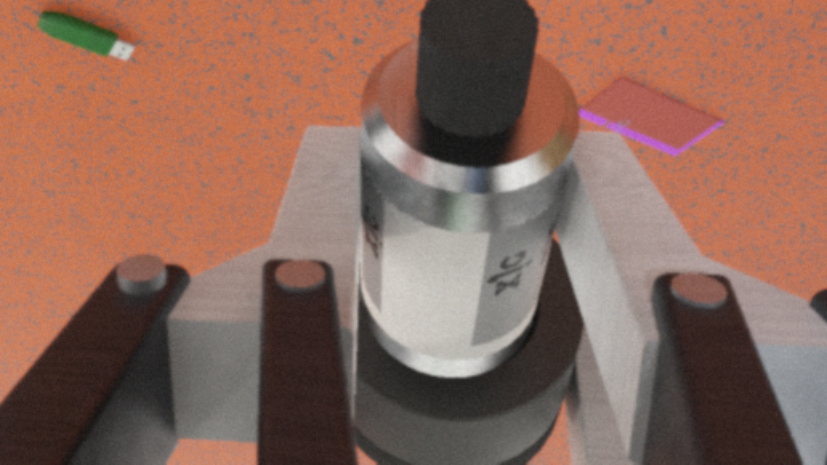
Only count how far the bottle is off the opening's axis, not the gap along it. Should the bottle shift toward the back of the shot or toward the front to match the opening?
Toward the back
